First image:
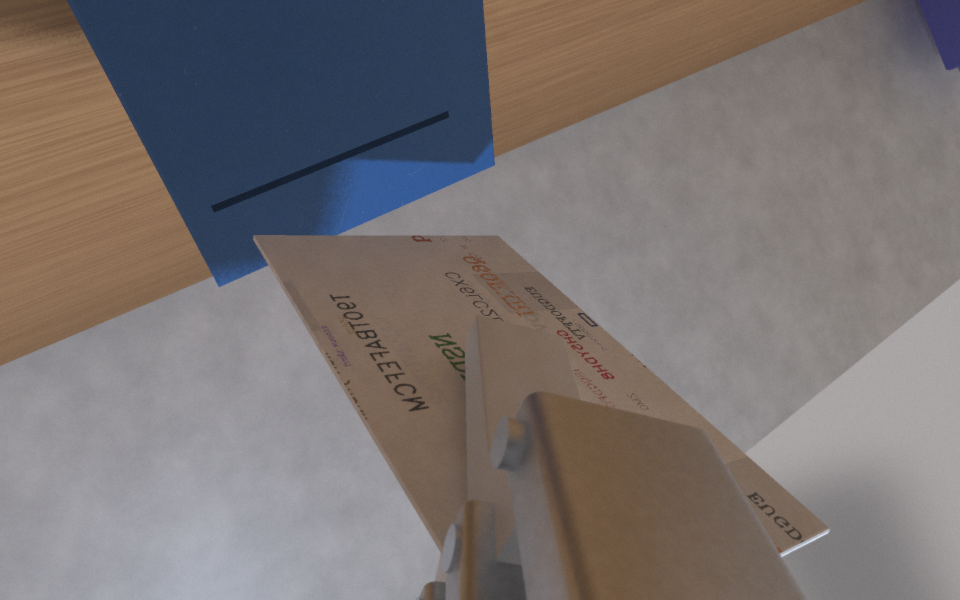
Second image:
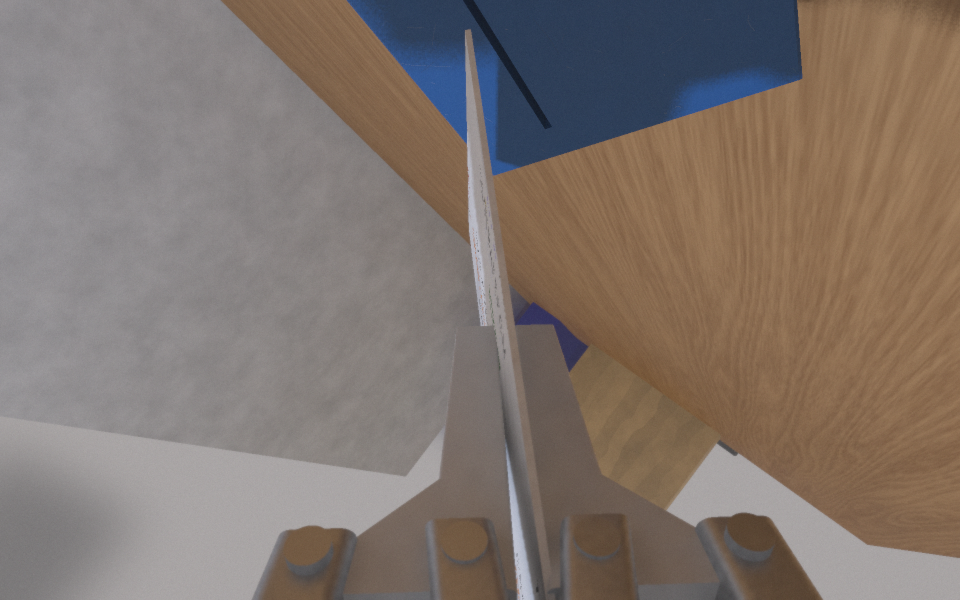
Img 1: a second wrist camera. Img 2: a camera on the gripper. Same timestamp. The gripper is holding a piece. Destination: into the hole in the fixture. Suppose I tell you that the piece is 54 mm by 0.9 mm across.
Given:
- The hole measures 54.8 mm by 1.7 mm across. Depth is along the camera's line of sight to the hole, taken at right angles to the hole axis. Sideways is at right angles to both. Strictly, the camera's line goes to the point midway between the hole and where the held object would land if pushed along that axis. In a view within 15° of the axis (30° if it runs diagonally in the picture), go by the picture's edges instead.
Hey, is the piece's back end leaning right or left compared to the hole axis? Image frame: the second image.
Right
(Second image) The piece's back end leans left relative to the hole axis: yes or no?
No
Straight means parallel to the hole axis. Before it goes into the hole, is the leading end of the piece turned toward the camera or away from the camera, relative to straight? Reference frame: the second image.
away
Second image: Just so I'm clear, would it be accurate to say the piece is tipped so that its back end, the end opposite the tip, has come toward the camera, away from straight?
Yes
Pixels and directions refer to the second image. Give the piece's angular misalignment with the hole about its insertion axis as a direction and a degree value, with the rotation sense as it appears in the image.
clockwise 27 deg
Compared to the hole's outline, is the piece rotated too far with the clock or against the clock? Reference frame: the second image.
with
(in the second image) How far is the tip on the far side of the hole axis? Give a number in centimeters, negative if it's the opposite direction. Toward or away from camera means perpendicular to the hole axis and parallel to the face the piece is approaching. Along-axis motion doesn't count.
+0.31
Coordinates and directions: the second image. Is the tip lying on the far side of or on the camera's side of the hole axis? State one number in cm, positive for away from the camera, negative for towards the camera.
+0.31
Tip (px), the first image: [389, 236]
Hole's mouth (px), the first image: [337, 158]
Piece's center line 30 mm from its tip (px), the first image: [463, 319]
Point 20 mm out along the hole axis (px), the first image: [378, 207]
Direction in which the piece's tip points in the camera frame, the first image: [-0.51, -0.53, 0.67]
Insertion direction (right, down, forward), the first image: [-0.53, -0.60, 0.60]
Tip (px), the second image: [469, 148]
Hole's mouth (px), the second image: [498, 47]
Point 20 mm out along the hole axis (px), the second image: [502, 130]
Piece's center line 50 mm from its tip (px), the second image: [503, 404]
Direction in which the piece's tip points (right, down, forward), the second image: [-0.11, -0.88, 0.45]
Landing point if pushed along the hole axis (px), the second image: [467, 60]
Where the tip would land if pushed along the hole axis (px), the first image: [346, 184]
